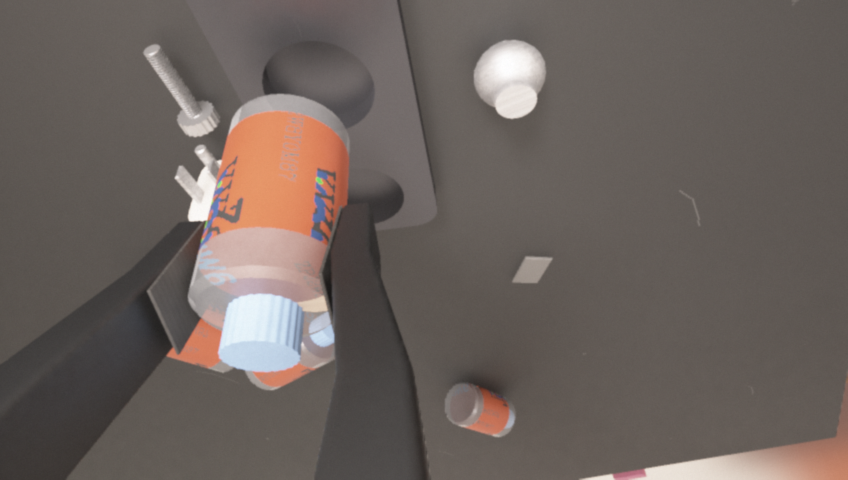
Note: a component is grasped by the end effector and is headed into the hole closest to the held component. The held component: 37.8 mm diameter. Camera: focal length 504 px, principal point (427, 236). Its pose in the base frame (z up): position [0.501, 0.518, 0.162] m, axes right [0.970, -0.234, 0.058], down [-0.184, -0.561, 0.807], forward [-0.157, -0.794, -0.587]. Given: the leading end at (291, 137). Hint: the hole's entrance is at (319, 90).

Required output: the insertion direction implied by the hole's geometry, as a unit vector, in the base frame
[0.00, 0.00, -1.00]
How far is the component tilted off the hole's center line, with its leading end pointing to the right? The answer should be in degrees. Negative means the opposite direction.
0
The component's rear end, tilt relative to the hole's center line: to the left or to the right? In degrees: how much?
0°
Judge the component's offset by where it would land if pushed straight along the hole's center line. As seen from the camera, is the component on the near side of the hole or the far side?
far
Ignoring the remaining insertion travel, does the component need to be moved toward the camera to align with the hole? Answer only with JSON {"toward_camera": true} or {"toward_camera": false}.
{"toward_camera": true}
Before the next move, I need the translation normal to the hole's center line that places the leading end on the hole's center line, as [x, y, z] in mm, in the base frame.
[7.9, -0.6, 0.0]
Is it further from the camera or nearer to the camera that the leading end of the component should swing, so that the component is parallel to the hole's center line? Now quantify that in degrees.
0°
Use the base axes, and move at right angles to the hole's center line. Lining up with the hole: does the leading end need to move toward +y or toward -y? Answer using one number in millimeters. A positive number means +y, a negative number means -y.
-0.6
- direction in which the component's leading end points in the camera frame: [-0.06, -0.81, 0.59]
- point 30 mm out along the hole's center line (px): (313, 150)
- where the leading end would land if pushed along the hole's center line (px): (298, 94)
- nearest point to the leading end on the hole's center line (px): (315, 133)
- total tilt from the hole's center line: 0°
